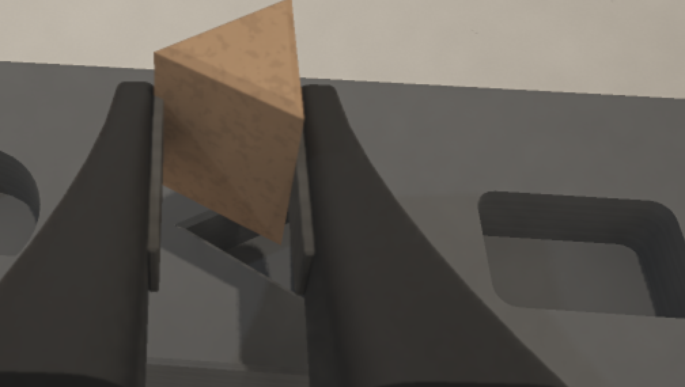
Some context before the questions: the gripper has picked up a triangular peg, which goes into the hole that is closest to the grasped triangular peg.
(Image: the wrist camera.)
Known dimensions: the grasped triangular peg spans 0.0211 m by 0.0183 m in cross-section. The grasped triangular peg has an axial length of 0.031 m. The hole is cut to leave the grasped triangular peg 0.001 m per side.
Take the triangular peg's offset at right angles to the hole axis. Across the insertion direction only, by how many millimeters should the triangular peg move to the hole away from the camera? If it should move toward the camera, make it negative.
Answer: +5.6 mm

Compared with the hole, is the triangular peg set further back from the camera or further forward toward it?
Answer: Further forward

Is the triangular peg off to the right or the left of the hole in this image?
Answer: The left

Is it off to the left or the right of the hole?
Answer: left

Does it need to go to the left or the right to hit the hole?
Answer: right

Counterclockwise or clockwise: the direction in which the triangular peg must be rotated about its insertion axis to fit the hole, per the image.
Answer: clockwise

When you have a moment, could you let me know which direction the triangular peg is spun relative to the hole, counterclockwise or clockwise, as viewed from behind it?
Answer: Counterclockwise

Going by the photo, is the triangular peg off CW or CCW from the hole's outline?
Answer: It's off 3° CCW.
